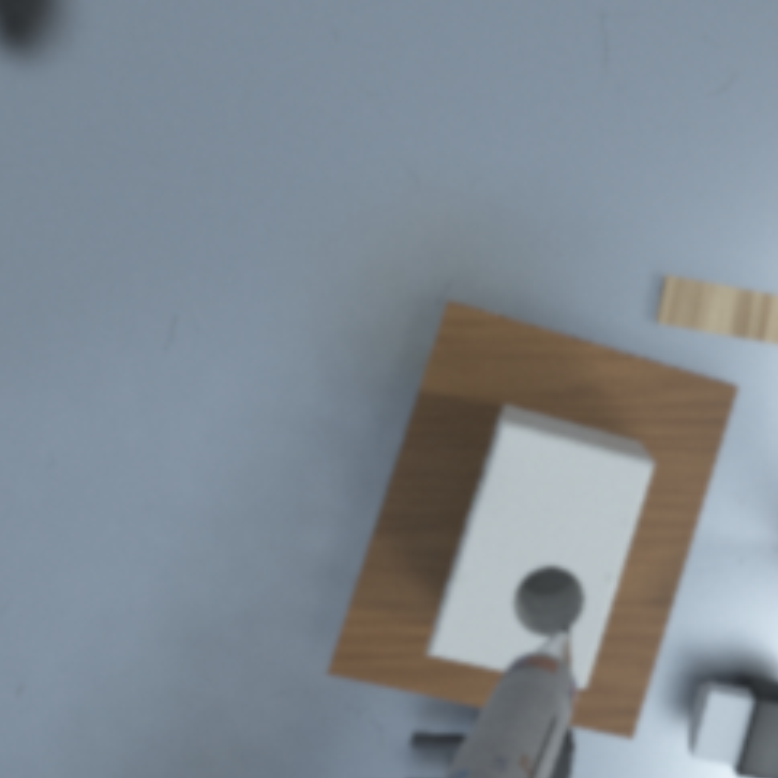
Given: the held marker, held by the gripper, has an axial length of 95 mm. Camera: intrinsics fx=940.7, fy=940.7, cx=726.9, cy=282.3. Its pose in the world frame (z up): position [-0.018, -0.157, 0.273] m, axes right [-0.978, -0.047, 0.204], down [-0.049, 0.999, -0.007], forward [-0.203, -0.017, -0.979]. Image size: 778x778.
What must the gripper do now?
Tilt the held marker's tail end 12 degrees right, pivoting on its leading end. Shift the held marker 3.5 mm left and 3.3 mm to the far side. Then push it straight in.
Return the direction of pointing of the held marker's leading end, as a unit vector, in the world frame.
[-0.20, -0.02, -0.98]
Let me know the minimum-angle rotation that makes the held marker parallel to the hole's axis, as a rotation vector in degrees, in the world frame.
[1, -12, 0]
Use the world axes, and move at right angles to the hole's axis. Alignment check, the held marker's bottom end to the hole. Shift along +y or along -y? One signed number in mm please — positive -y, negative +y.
-3.7
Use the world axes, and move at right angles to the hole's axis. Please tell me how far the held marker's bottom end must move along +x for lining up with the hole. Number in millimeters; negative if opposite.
3.0
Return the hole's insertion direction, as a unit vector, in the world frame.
[0.00, 0.00, -1.00]
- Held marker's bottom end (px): (567, 628)
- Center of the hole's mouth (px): (549, 601)
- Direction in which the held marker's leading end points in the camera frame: [0.00, 0.00, 1.00]
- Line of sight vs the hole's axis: 18 degrees
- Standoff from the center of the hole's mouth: 29.4 mm
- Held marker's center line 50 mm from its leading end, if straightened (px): (579, 740)
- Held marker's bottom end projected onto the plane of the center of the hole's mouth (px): (562, 585)
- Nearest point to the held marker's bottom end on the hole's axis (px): (551, 646)
